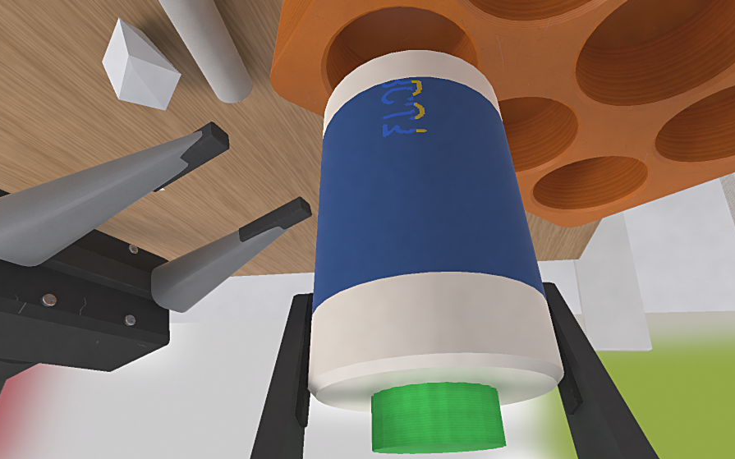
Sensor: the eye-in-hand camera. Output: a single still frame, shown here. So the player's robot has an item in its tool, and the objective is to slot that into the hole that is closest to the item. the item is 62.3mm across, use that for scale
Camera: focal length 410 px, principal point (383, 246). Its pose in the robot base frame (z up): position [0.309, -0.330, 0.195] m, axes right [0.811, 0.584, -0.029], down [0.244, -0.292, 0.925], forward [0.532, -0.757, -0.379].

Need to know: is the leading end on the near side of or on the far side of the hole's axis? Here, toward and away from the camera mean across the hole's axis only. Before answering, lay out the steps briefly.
Leading end at (410, 124), hole at (401, 78)
Gap along the axis ≈ 34.4 mm
Pushed straight in, it lands at (410, 54)
Its miss has a component of 24.7 px to the near side
Scale that way ≈ 1.9 px/mm
Offset = 24.7 / 1.9 = 13.0 mm
So: Near side
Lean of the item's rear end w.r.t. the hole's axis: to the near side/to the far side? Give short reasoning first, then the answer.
If it were straight, the item would be seen about 51° from end-on
It's seen about 44° from end-on
Its rear end leans 51 - 44 = 7° to the near side, so its leading end points to the far side
So: Near side
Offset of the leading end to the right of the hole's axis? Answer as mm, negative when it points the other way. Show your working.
Leading end at (410, 124), hole at (401, 78)
Gap along the axis ≈ 34.4 mm
Pushed straight in, it lands at (410, 54)
Its miss has a component of 9.0 px right
Scale that way ≈ 2.43 px/mm
Offset = 9.0 / 2.43 = 3.7 mm
So: 3.7
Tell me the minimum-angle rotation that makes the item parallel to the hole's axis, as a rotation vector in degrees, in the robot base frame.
[8, 2, 0]
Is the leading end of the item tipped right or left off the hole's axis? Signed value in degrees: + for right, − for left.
-4
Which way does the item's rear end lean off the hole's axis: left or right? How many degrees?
Right, 4°
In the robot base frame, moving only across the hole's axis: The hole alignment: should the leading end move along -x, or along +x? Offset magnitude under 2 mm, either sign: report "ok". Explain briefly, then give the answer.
Move right ≈ -3.7 mm, along [0.79, 0.62, 0.00]
Move to the far side ≈ 12.9 mm, along [0.62, -0.79, 0.00]
x: -3.7 × 0.79 + 12.9 × 0.62 = 5.1 mm
So: +x
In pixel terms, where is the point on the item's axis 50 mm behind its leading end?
(420, 242)
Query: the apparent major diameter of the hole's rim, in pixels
152 px
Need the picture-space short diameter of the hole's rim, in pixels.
116 px
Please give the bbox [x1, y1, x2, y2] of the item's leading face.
[330, 52, 491, 176]
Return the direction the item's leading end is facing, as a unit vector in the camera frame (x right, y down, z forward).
[-0.03, -0.86, 0.50]
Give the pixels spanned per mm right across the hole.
2.3
